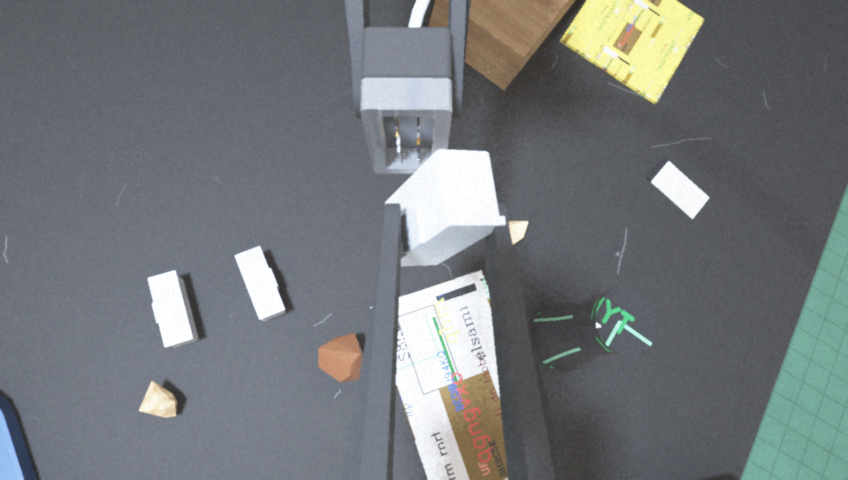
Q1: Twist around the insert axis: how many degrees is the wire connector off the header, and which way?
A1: 23°, clockwise
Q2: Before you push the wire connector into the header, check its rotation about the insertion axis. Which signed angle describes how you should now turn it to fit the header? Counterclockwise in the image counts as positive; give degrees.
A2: +23°
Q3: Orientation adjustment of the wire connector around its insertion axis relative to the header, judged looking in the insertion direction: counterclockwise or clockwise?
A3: counterclockwise
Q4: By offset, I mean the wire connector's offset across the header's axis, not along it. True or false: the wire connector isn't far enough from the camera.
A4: True
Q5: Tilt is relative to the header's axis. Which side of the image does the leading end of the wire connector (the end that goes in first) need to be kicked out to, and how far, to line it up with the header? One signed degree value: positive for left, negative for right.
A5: -8°
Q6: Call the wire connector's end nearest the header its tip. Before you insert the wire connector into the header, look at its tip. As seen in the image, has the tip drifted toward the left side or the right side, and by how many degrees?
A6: The left side, 8 degrees
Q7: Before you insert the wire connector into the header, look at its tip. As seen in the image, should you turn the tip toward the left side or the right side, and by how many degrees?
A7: The right side, 8 degrees
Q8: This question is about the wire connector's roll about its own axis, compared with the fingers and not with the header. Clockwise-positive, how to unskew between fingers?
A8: -23°
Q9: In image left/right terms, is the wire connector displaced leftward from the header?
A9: No
